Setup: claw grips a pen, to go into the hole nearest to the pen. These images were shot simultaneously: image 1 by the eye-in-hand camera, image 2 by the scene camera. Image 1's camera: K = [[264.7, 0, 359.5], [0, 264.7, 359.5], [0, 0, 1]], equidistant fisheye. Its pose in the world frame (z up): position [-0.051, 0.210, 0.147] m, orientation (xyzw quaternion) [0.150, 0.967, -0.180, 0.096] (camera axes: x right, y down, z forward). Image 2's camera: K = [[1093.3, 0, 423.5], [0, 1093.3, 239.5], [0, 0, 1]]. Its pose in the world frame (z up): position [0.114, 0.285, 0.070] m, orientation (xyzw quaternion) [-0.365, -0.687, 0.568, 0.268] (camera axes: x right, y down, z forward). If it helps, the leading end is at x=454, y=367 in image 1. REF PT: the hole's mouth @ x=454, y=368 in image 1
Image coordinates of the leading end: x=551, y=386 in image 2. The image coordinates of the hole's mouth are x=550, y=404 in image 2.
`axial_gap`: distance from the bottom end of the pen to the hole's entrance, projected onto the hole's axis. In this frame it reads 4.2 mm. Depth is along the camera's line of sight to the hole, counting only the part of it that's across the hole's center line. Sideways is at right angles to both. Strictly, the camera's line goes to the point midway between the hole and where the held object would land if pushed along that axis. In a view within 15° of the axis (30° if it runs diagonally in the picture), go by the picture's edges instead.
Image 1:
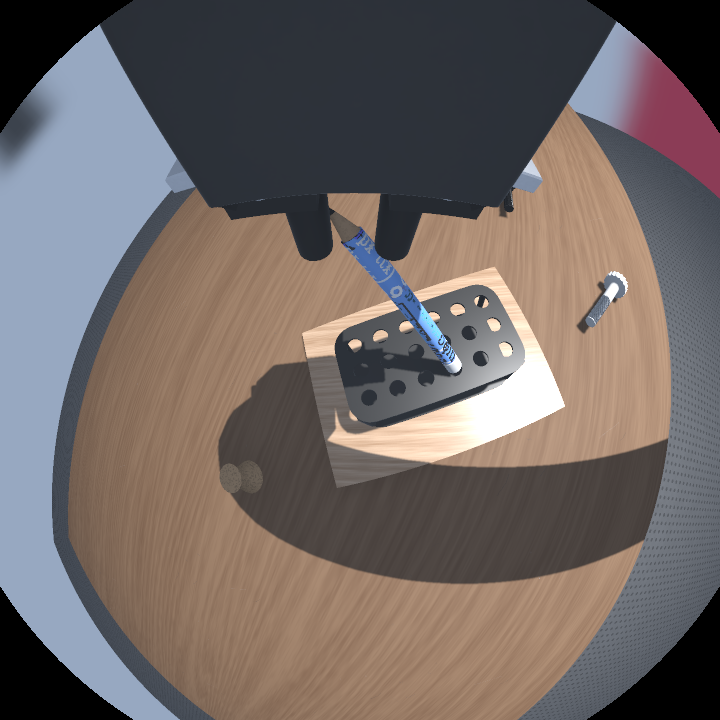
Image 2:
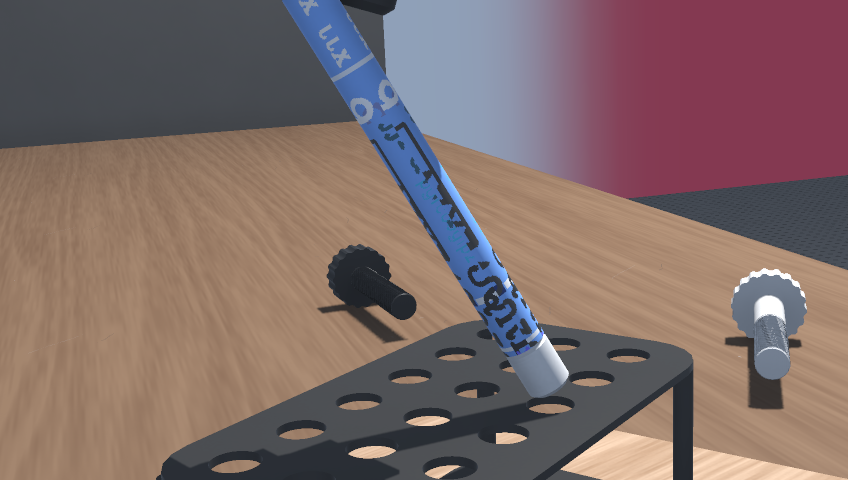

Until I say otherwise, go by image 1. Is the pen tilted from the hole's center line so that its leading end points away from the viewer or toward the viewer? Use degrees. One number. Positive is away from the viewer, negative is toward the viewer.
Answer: -5
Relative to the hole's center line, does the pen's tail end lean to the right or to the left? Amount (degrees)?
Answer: left, 28°
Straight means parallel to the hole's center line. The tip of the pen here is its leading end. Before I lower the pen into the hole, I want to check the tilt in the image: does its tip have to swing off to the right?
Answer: No
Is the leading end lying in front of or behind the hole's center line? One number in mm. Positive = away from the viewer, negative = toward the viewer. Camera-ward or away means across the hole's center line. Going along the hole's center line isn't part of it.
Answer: 0
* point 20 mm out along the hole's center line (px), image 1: x=457, y=358
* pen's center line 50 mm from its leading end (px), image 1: x=419, y=318
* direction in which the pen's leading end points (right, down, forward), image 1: [0.60, 0.50, 0.62]
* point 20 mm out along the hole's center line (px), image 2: x=548, y=317
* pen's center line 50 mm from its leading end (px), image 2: x=433, y=197
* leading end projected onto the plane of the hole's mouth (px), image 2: x=551, y=404
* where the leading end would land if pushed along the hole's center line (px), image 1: x=454, y=368
